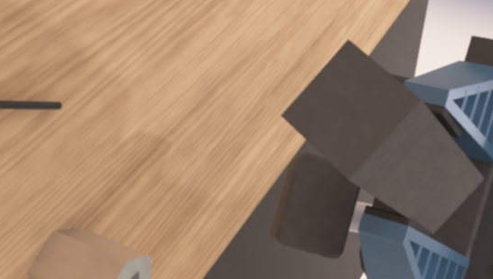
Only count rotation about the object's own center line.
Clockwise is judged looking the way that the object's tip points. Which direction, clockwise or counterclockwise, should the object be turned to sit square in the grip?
clockwise
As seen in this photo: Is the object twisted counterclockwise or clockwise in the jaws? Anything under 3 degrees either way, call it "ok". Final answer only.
clockwise
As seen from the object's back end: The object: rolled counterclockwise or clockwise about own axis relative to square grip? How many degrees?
counterclockwise, 26 degrees
